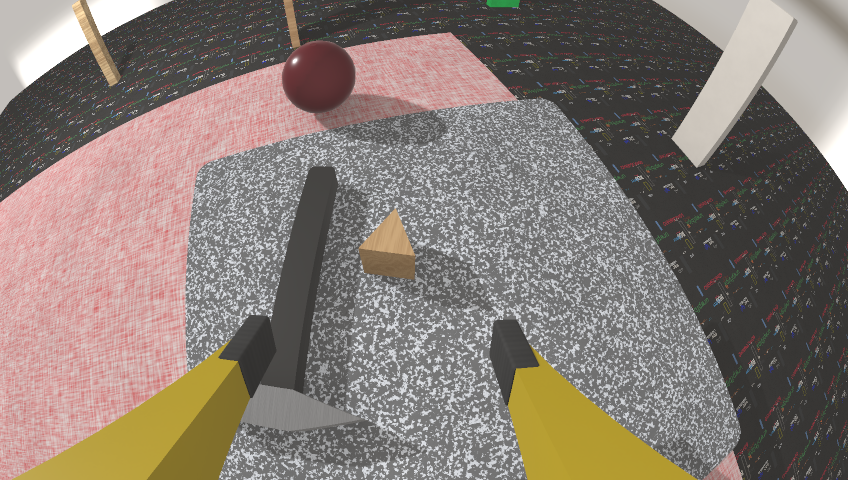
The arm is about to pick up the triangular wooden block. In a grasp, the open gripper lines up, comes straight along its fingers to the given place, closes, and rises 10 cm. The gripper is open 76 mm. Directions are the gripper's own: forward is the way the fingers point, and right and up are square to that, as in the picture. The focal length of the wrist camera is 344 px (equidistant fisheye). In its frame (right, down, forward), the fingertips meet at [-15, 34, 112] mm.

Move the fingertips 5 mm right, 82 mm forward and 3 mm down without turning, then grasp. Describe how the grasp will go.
It's held firmly, and lifts cleanly.

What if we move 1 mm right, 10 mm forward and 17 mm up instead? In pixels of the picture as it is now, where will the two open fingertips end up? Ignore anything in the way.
[278, 279] and [493, 282]

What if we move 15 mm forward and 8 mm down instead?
[289, 330] and [480, 333]

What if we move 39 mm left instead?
[186, 325] and [375, 339]

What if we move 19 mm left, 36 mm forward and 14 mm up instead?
[257, 258] and [430, 261]
